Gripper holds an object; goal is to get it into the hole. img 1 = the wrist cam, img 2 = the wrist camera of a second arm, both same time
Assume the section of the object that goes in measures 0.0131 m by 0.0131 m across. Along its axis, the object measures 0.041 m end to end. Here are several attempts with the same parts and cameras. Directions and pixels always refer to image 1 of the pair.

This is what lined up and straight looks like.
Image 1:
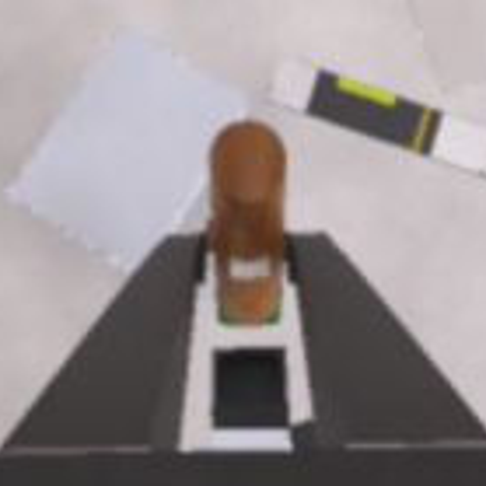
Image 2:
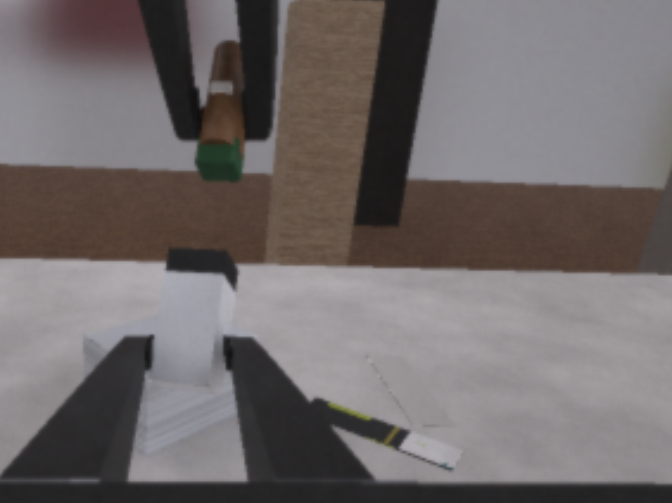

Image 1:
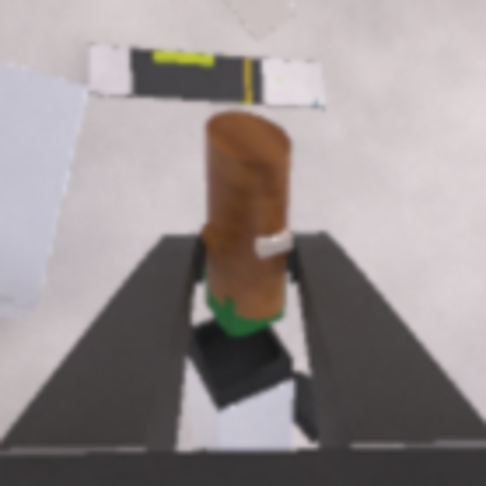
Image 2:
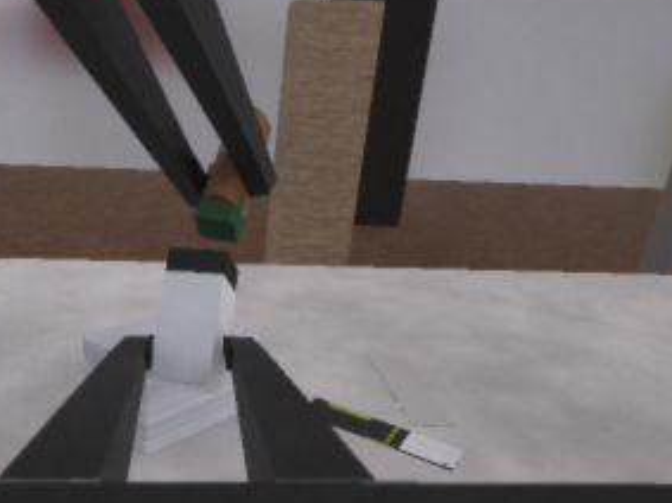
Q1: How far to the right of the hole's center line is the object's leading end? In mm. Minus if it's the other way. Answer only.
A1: 2
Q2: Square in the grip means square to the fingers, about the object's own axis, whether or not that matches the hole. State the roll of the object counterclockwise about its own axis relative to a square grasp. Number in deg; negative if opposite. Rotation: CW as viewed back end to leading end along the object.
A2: 29
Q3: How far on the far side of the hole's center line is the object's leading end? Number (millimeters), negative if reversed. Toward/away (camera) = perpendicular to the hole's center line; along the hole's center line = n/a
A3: 1
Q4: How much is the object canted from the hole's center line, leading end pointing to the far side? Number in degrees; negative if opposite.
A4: -11
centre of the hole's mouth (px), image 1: (237, 344)
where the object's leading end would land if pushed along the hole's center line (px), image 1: (245, 339)
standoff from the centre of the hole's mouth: 10 mm
